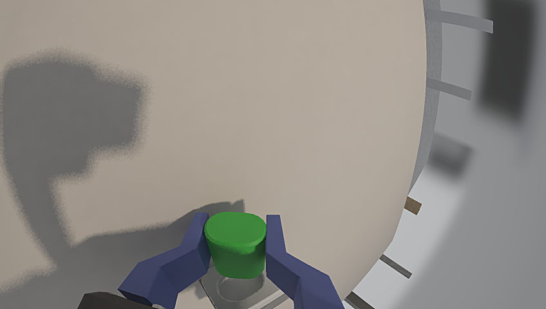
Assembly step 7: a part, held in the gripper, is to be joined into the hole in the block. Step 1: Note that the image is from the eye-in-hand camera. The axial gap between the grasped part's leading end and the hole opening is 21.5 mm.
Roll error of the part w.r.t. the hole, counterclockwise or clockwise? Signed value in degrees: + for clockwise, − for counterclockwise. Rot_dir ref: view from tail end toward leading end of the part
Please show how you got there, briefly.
Across its leading end, its midline runs from [217, 261] to [262, 265]
Matched to the hole, that would run from [219, 273] to [258, 253]
So it's rolled about 36° clockwise
Answer: 36
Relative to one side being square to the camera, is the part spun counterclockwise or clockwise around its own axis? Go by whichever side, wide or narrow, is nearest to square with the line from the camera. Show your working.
Across its leading end, its midline runs from [217, 261] to [262, 265]
Square to the camera, that would run from [216, 265] to [262, 261]
So it's rolled about 12° clockwise
Answer: Clockwise
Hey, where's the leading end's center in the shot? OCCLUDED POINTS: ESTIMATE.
[239, 264]
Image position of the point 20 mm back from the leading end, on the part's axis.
[237, 245]
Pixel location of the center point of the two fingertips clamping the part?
[238, 228]
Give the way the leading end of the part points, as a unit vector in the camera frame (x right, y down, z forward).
[-0.05, 0.86, 0.51]
